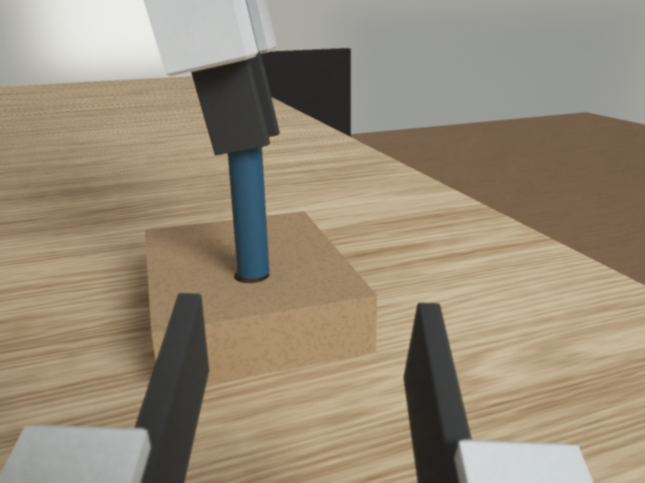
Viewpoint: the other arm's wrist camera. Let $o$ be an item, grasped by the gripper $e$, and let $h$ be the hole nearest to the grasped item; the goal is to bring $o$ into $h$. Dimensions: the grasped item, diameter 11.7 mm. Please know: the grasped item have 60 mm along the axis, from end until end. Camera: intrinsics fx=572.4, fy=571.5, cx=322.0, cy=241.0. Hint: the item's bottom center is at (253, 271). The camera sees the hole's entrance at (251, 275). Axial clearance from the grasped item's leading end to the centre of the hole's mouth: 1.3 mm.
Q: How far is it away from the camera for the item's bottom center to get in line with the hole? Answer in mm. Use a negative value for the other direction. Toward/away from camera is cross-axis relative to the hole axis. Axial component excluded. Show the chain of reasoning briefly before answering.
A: Bottom at (253, 271), hole at (251, 275)
Gap along the axis ≈ 1.3 mm
Pushed straight in, it lands at (253, 274)
Its miss has a component of 0.4 px farther from the camera
Scale that way ≈ 1.18 px/mm
Offset = 0.4 / 1.18 = 0.3 mm
Answer: -0.3
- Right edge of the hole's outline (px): (269, 274)
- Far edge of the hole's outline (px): (251, 268)
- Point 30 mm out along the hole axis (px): (245, 196)
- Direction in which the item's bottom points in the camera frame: [0.02, 0.92, 0.38]
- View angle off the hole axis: 65 degrees
